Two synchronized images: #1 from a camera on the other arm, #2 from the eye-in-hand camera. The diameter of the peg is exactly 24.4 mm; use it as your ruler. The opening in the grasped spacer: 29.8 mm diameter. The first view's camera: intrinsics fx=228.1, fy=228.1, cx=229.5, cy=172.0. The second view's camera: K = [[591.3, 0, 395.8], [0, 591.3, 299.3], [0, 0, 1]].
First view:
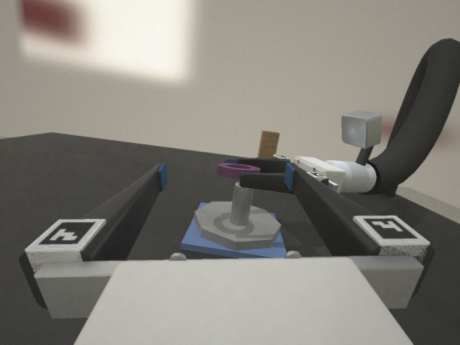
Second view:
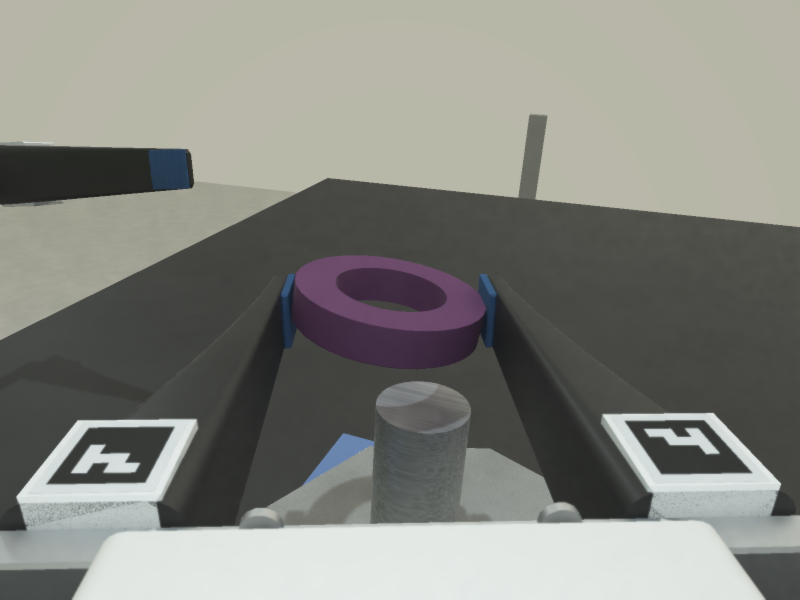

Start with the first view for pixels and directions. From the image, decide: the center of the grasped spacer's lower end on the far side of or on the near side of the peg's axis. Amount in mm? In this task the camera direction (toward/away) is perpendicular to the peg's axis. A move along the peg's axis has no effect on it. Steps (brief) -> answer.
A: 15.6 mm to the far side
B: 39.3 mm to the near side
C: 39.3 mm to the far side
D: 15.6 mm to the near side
The first view: lower end at [237, 175], peg at [244, 185]
The second view: lower end at [385, 322], peg at [423, 405]
Let g be the gap along the axis, d the offset away from the first view's camera, and s the offset to the right in the first view
s ≈ -10.1 mm
In the first view it looks 10.5 mm out along the axis: 0.95 g + 0.3 d + 0.01 s = 10.5
In the second view it looks -12.0 mm across the axis (right is positive): 0.96 d - 0.29 s = -12.0
Solving: g = 16.1 mm, d = -15.6 mm
So: D
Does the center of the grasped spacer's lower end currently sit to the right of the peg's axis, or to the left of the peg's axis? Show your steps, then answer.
Lower end at [237, 175], peg at [244, 185]
Gap along the axis ≈ 15.9 mm
Pushed straight on, it lands at [235, 187]
Its miss has a component of 8.2 px left
Scale that way ≈ 0.82 px/mm
Offset = 8.2 / 0.82 = 10.0 mm
So: left
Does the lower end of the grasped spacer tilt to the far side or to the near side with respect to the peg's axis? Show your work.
If it were straight, the grasped spacer would be seen about 75° from end-on
It's seen about 81° from end-on
Its top leans 81 - 75 = 6° to the far side, so its lower end points to the near side
So: near side
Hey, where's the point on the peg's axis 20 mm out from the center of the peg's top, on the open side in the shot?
[247, 169]
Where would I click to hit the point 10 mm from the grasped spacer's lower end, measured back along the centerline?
[238, 166]
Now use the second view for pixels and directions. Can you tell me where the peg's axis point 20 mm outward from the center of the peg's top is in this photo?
[429, 335]
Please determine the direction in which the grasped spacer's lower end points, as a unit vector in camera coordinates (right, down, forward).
[-0.16, 0.91, 0.37]
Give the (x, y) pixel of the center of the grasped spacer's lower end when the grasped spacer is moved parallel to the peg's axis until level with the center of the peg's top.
[382, 374]
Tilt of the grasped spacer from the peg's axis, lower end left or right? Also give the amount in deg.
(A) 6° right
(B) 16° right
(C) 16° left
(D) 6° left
D
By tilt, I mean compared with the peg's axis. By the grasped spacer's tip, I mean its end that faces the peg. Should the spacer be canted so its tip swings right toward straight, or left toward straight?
Right
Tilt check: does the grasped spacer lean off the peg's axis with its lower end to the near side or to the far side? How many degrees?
0°
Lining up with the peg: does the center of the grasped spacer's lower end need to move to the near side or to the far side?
near side
